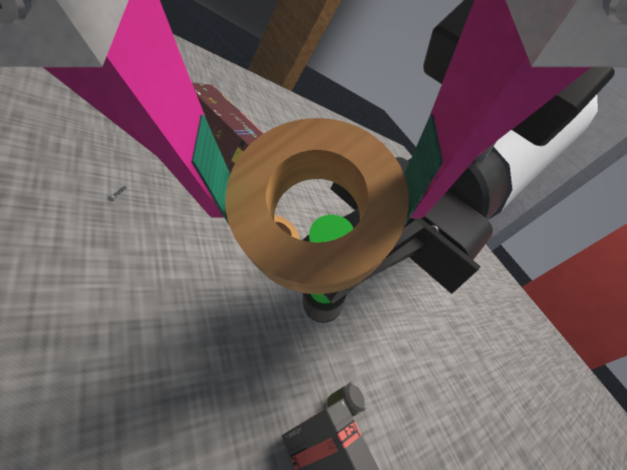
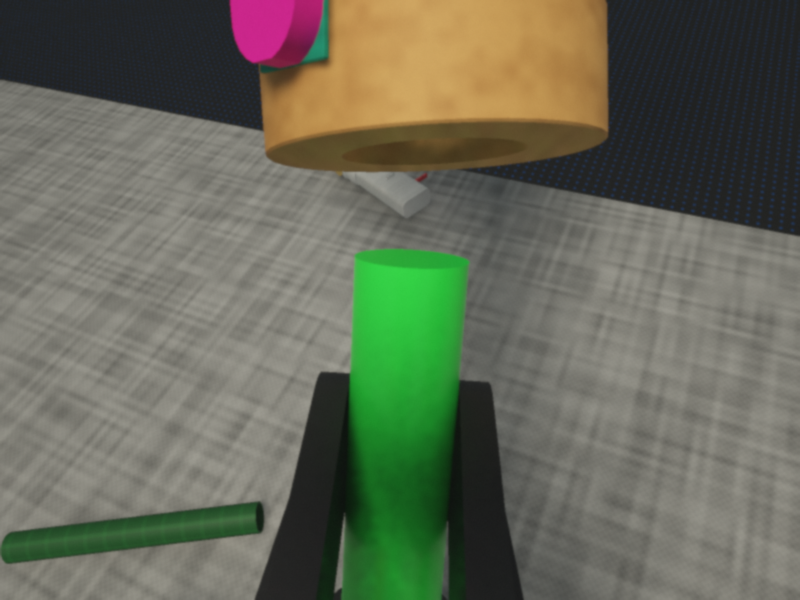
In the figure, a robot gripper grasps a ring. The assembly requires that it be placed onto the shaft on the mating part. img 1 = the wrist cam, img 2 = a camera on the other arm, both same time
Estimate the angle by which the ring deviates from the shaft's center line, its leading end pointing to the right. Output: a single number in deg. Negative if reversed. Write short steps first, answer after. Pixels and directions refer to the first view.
Leading end at (317, 217)
10 mm back along its center line: (317, 202)
If it were straight, that would be at (317, 197)
The difference has a component of 0.2 px to the left
At about 3.85 px/mm, that's 0.2 / 3.85 = 0.1 mm
Its back end leans asin(0.1 / 10) = 1° that way, so its leading end points to the right
Answer: 1
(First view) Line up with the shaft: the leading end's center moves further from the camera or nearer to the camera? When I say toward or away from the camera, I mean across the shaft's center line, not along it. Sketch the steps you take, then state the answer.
The first view: leading end at (317, 217), shaft at (331, 233)
The second view: leading end at (433, 153), shaft at (411, 258)
Let g be the gap along the axis, d the offset away from the first view's camera, and s the offset to the right in the first view
s ≈ -5.0 mm
In the first view it looks 4.2 mm out along the axis: 0.48 g + 0.88 d + 0.04 s = 4.2
In the second view it looks 14.3 mm out along the axis: 0.99 g - 0.12 d - 0.11 s = 14.3
Solving: g = 13.6 mm, d = -2.4 mm
Answer: Further
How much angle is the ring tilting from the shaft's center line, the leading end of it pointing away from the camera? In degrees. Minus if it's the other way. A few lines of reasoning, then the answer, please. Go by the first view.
Leading end at (317, 217)
10 mm back along its center line: (317, 202)
If it were straight, that would be at (317, 197)
The difference has a component of 5.2 px nearer to the camera
At about 3.19 px/mm, that's 5.2 / 3.19 = 1.6 mm
Its back end leans asin(1.6 / 10) = 9° that way, so its leading end points further from the camera
Answer: 9
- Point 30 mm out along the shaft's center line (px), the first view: (339, 175)
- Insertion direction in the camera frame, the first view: [-0.02, 0.46, 0.89]
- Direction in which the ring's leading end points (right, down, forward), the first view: [0.00, 0.31, 0.95]
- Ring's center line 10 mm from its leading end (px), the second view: (430, 76)
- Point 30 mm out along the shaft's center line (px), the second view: (426, 11)
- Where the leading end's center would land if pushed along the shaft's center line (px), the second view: (427, 253)
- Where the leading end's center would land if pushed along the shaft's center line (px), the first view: (316, 238)
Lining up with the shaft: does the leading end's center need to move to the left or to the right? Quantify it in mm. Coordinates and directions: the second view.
2.0 mm left
